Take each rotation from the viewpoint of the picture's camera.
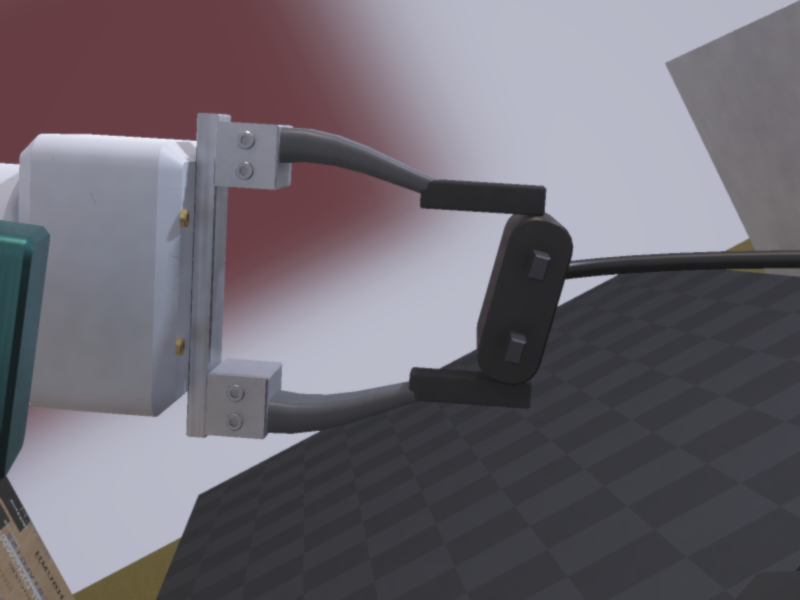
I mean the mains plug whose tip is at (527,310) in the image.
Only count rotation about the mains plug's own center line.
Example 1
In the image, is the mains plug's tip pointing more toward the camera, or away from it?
toward
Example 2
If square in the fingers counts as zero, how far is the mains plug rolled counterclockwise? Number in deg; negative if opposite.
-12
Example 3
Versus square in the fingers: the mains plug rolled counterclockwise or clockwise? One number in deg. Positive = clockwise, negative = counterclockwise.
12
